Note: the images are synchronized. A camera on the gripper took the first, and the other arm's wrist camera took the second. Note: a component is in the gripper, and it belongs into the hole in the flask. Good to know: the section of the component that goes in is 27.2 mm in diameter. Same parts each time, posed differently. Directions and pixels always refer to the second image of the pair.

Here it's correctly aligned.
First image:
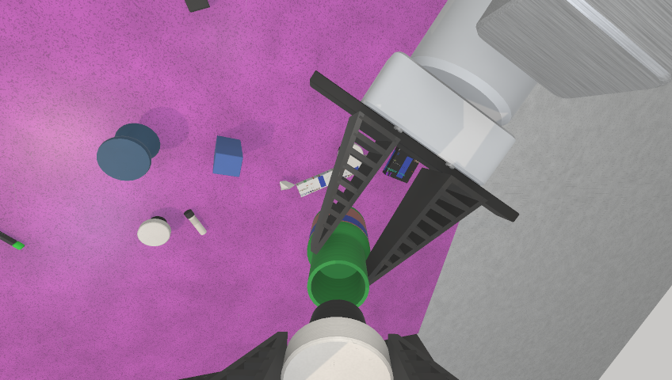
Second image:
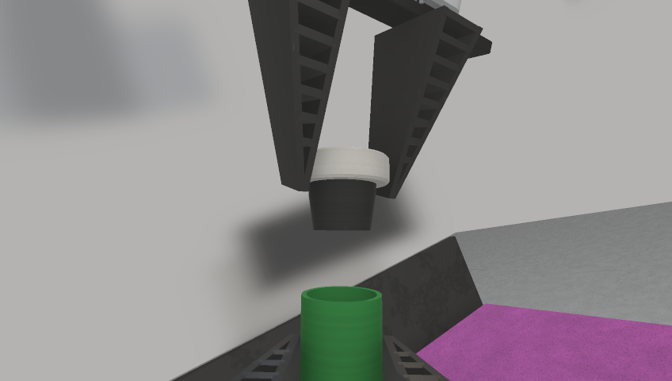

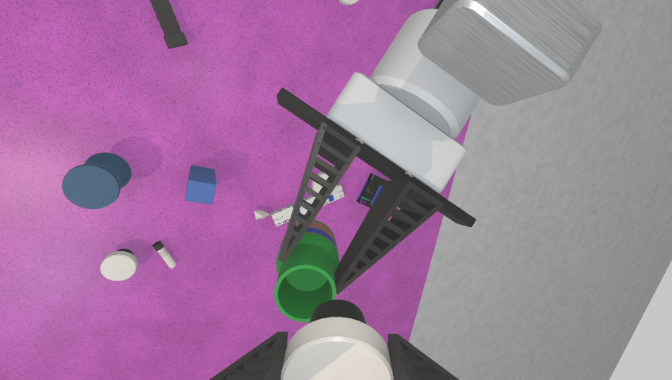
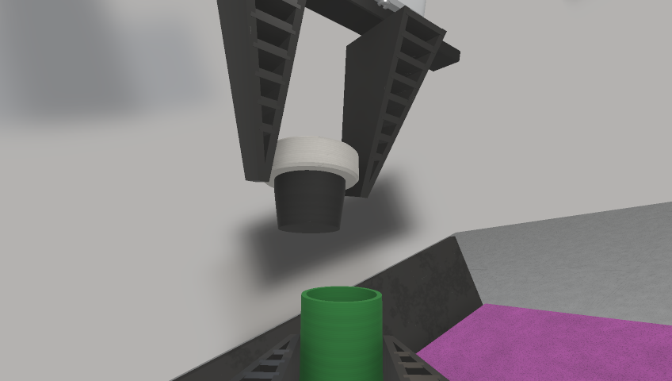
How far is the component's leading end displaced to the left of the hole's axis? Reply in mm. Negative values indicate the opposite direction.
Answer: 12.6
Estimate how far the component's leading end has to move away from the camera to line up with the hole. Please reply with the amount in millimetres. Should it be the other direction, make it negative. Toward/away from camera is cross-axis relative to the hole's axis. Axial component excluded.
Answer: 7.7
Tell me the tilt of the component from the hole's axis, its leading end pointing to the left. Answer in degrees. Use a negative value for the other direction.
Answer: 0
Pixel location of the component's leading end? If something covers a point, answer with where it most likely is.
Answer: (309, 229)
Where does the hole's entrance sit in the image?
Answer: (341, 293)
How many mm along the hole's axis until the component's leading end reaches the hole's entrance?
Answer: 24.7 mm

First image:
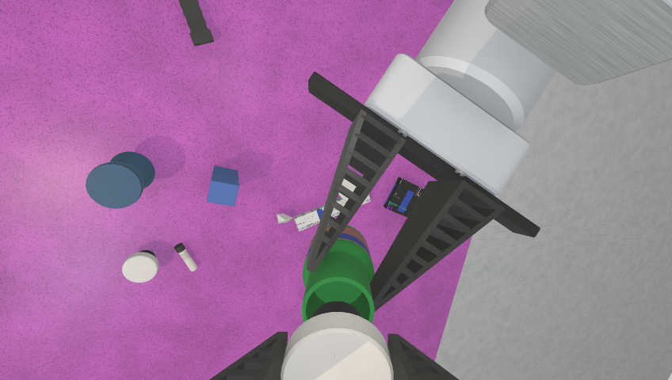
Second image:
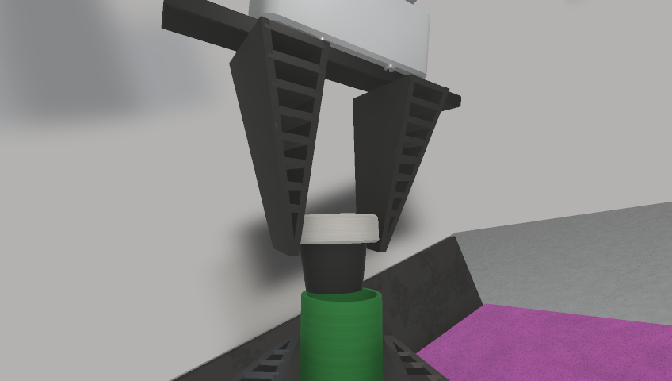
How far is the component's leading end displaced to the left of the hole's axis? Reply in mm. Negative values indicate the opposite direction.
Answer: 2.9
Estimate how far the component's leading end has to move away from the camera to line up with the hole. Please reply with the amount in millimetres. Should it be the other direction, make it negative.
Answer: -5.4
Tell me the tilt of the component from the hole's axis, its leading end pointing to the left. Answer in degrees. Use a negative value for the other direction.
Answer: -2
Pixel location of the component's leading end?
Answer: (334, 289)
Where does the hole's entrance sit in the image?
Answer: (341, 293)
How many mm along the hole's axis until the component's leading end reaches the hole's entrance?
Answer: 0.6 mm

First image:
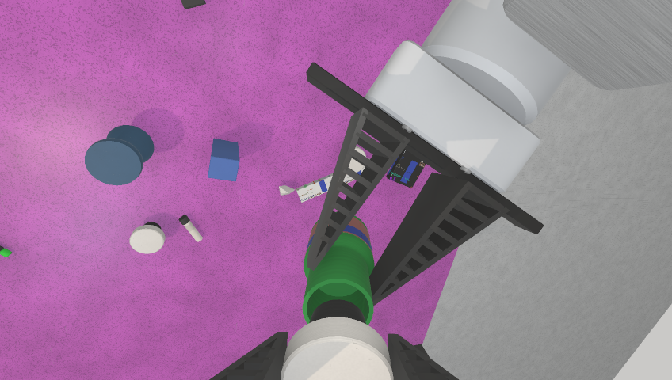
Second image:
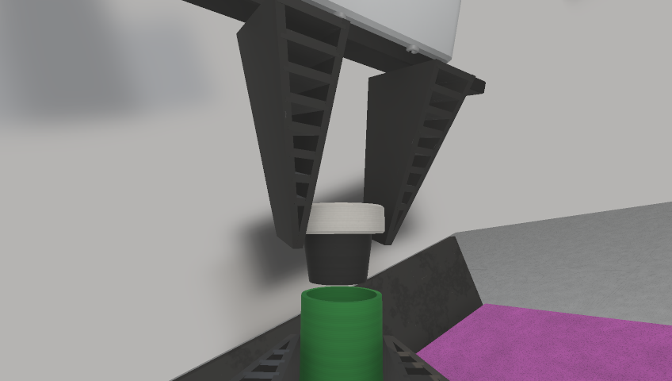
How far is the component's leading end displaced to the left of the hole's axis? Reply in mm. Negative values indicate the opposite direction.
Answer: 1.4
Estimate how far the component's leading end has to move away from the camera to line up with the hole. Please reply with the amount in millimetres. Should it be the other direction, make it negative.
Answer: -2.2
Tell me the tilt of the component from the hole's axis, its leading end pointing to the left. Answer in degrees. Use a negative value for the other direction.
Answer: -1
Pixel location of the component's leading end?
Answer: (338, 280)
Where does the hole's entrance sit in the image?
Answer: (341, 293)
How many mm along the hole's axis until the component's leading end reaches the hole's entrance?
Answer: 4.6 mm

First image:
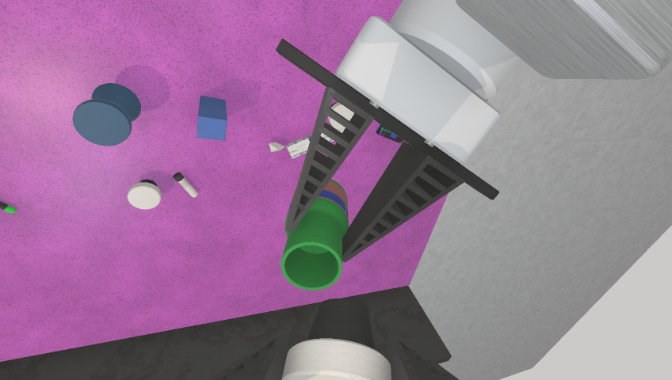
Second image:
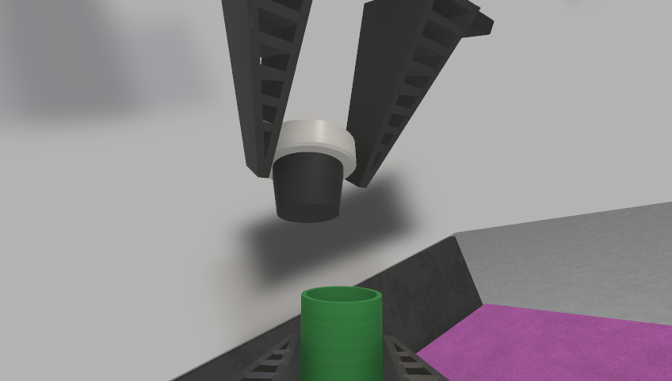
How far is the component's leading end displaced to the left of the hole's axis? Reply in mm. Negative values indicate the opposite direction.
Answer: 12.9
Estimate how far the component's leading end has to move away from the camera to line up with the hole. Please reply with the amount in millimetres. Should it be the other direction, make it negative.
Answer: 9.5
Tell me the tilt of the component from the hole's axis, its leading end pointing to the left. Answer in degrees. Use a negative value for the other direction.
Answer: -2
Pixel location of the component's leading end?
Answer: (308, 214)
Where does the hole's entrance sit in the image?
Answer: (341, 293)
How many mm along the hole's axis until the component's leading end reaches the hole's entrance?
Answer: 30.2 mm
